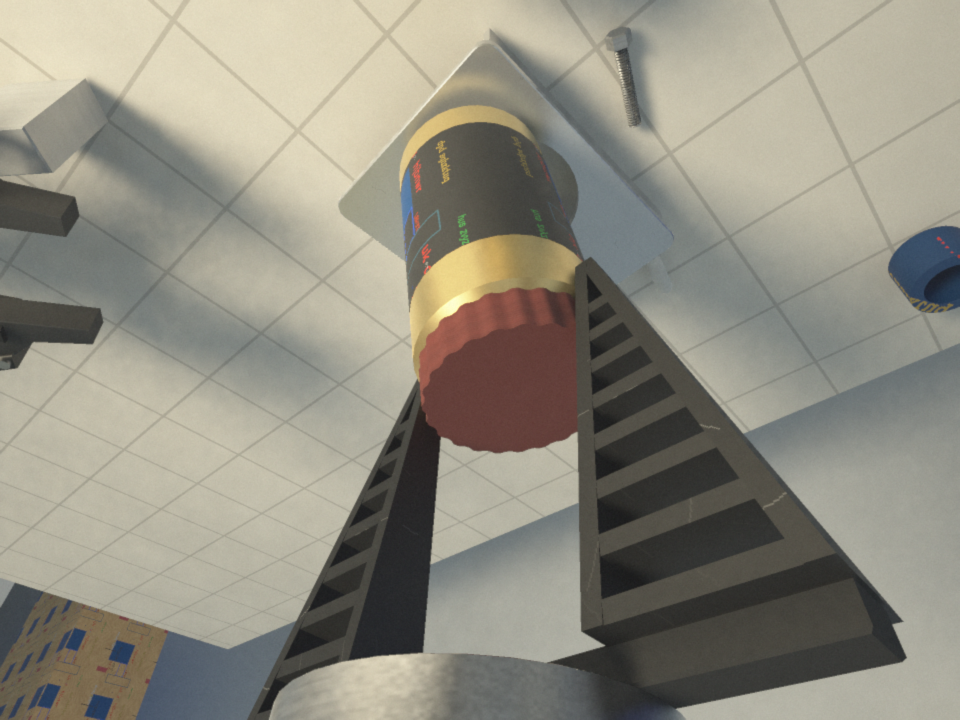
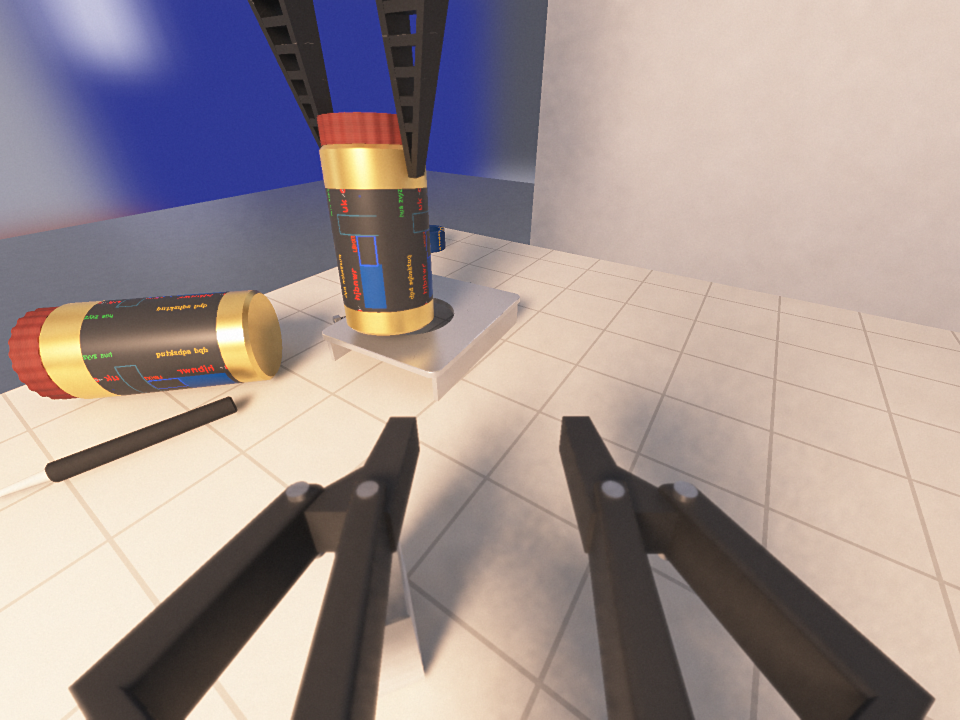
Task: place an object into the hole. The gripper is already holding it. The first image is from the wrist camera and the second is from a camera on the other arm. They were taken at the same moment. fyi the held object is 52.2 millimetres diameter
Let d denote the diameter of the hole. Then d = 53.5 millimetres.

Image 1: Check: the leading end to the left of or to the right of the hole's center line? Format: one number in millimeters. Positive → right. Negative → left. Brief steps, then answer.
Leading end at [471, 173], hole at [509, 202]
Gap along the axis ≈ 4.9 mm
Pushed straight in, it lands at [471, 167]
Its miss has a component of 38.2 px left
Scale that way ≈ 2.63 px/mm
Offset = 38.2 / 2.63 = 14.5 mm
Answer: -14.5

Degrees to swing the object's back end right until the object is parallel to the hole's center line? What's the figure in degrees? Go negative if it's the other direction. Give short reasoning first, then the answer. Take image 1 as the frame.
Leading end at [471, 173]
50 mm back along its center line: [490, 257]
If it were straight, that would be at [466, 253]
The difference has a component of 23.5 px right
At about 3.25 px/mm, that's 23.5 / 3.25 = 7.2 mm
Its back end leans asin(7.2 / 50) = 8° that way, so its leading end points left
Answer: -8

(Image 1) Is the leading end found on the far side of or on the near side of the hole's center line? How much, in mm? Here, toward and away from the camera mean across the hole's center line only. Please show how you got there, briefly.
Image 1: leading end at [471, 173], hole at [509, 202]
Image 2: leading end at [391, 320], hole at [413, 313]
Let g be the gap along the axis, d the offset away from image 1's camera, and s the offset to the right in image 1
s ≈ -14.5 mm
In image 1 it looks -11.0 mm out along the axis: 0.51 g + 0.86 d + 0.05 s = -11.0
In image 2 it looks -2.8 mm out along the axis: 0.89 g + 0.03 d + 0.46 s = -2.8
Solving: g = 4.8 mm, d = -14.8 mm
Answer: Near side, 14.8 mm

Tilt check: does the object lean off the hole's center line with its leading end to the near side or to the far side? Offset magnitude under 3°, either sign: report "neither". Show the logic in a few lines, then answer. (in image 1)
Leading end at [471, 173]
50 mm back along its center line: [490, 257]
If it were straight, that would be at [466, 253]
The difference has a component of 5.2 px to the far side
At about 2.69 px/mm, that's 5.2 / 2.69 = 1.9 mm
Its back end leans asin(1.9 / 50) = 2° that way, so its leading end points to the near side
Answer: neither
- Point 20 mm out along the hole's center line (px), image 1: [510, 231]
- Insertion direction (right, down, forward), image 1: [0.02, -0.71, 0.70]
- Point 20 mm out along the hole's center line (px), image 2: [410, 285]
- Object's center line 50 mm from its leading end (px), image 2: [382, 235]
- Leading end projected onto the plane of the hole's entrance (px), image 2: [392, 327]

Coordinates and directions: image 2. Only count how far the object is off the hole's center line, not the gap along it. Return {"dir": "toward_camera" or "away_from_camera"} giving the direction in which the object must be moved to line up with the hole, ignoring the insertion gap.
{"dir": "away_from_camera"}

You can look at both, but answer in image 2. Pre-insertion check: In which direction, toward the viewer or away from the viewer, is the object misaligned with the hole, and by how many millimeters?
Toward the viewer, 15.1 mm
